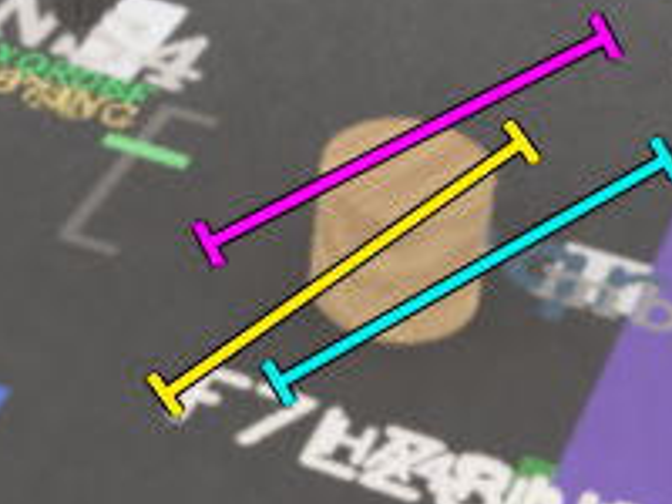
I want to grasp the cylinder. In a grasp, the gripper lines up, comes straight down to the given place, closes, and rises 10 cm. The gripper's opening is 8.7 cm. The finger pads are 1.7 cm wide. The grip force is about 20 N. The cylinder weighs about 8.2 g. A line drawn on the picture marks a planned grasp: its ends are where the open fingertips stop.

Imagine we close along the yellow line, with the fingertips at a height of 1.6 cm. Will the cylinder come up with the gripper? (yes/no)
yes
